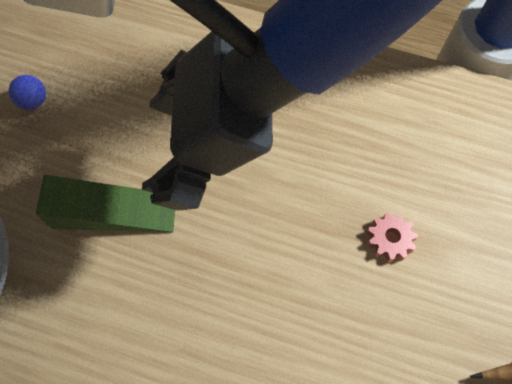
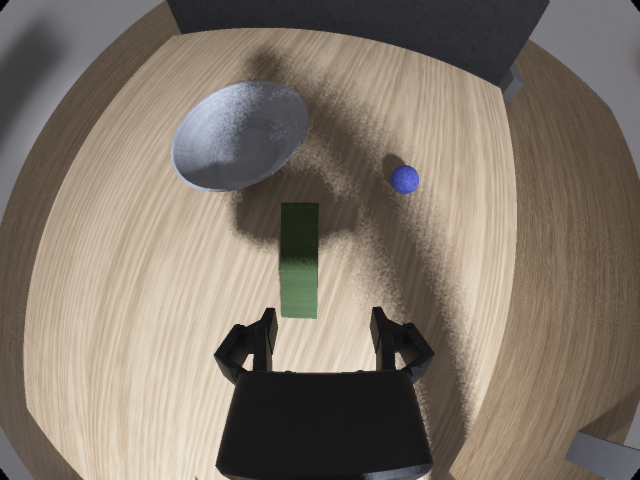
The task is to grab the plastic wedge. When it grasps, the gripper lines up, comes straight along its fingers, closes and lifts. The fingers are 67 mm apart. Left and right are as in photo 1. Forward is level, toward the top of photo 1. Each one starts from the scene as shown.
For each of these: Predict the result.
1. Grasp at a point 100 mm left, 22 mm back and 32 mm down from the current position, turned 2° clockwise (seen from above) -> The fingers miss it, and close on air.
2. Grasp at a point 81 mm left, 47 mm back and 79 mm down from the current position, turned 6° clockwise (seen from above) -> A finger hits the plastic wedge on the way in.
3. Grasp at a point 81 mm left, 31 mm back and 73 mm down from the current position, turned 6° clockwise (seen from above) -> It's held firmly, and lifts cleanly.
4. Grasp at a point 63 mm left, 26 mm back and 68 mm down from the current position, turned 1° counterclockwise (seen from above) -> It's held firmly, and lifts cleanly.
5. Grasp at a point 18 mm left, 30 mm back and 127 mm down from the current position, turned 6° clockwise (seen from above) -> A finger hits the table on the way in.
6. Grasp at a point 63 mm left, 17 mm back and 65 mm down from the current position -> It's held firmly, and lifts cleanly.
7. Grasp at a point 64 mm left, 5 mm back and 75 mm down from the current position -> A finger hits the plastic wedge on the way in.
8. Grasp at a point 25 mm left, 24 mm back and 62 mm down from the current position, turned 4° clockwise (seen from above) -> The fingers miss it, and close on air.
